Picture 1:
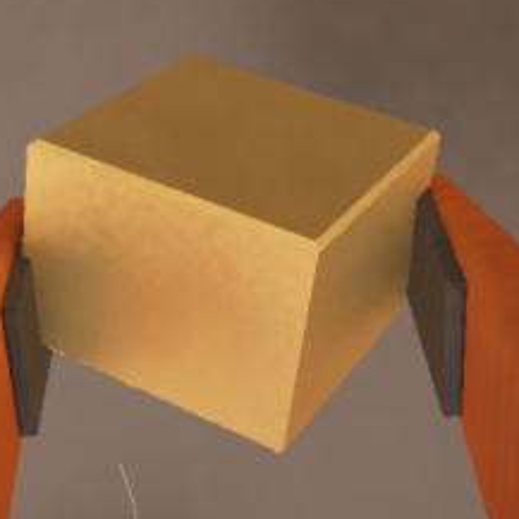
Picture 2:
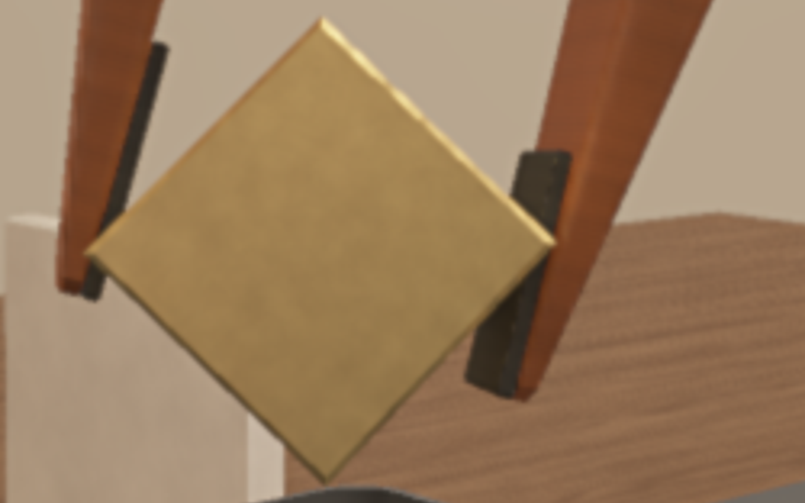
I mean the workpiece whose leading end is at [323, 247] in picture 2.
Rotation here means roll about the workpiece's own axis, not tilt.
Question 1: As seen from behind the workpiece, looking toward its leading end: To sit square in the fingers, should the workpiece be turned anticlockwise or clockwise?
Clockwise
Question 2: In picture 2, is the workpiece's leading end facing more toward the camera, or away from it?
Toward
